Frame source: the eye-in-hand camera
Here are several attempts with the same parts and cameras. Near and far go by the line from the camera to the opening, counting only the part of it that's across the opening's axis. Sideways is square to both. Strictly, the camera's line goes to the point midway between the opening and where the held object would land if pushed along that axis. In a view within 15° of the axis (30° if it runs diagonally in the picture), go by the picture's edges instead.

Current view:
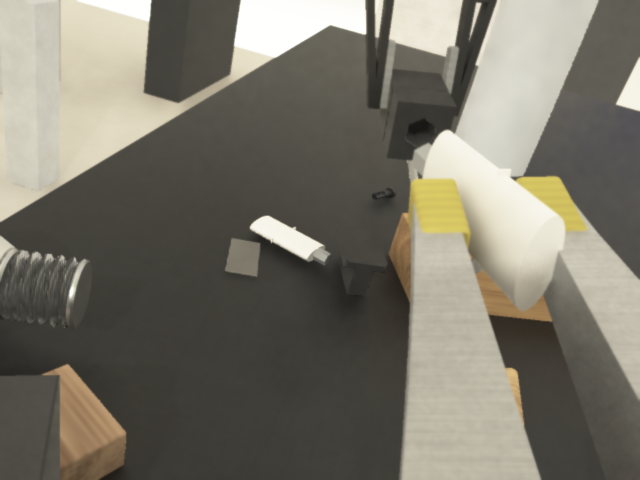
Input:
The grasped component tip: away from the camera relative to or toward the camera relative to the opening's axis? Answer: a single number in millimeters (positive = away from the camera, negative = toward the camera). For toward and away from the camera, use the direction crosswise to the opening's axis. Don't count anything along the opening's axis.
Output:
1.3
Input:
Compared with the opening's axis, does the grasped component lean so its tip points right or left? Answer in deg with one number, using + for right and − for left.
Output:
-15
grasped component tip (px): x=424, y=157

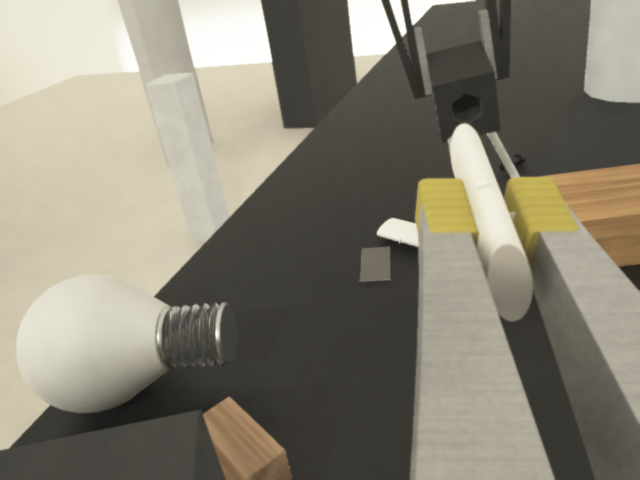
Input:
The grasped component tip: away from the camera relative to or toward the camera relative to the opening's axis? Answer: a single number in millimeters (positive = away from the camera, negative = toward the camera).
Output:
3.3
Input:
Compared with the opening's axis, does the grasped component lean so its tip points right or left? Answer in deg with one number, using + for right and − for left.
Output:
-2
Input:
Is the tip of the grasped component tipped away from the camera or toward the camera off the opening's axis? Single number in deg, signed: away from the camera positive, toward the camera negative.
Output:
-3
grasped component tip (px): x=462, y=142

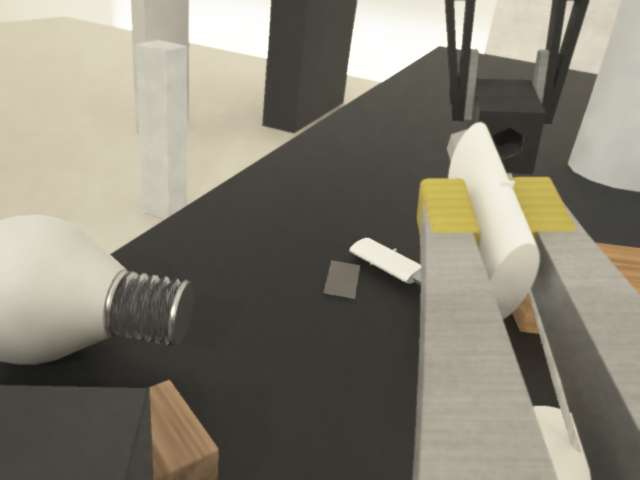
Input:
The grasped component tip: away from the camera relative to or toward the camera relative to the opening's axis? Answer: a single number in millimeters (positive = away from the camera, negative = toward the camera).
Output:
-3.5
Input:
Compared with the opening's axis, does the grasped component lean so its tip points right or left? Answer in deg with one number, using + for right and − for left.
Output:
-5
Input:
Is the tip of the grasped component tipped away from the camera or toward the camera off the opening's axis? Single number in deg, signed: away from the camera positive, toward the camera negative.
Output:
-7
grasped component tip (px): x=462, y=142

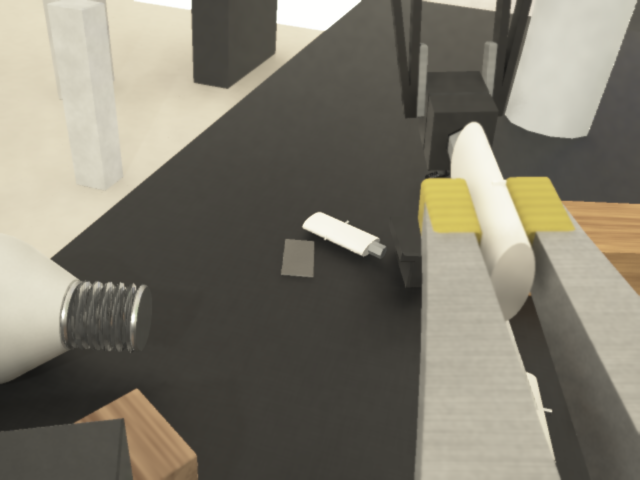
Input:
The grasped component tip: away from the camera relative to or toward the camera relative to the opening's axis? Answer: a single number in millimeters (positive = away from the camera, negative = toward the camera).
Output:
0.0
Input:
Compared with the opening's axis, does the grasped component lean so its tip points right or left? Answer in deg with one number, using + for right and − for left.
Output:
0
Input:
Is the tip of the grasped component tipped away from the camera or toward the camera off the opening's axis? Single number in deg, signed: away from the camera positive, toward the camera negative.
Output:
0
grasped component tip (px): x=462, y=142

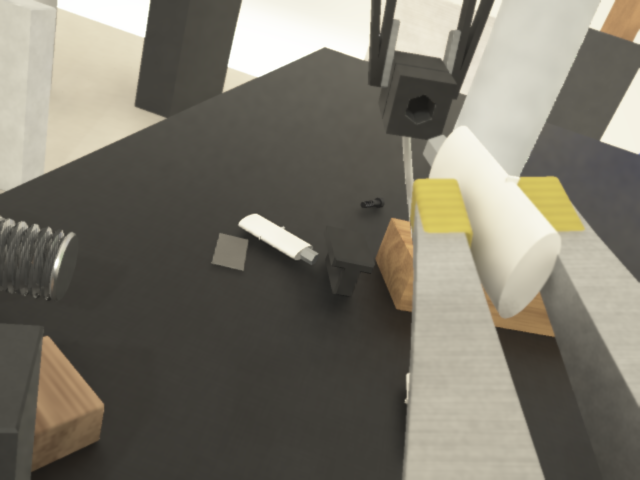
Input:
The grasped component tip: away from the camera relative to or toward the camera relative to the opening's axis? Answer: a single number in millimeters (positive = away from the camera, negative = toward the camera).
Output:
4.6
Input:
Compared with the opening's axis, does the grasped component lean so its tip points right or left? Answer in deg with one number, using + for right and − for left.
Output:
-7
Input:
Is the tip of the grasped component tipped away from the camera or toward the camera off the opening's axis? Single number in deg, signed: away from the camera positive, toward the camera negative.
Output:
-6
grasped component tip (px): x=437, y=148

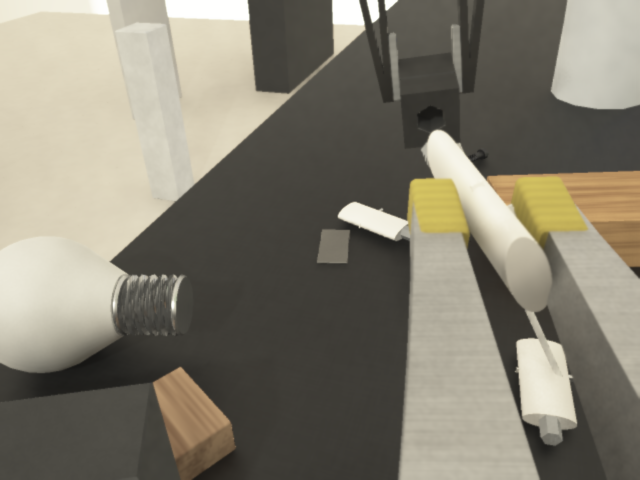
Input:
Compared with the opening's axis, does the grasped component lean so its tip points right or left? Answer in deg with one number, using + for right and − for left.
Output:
-15
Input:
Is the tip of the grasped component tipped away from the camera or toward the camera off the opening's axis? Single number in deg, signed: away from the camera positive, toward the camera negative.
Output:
1
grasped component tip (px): x=435, y=149
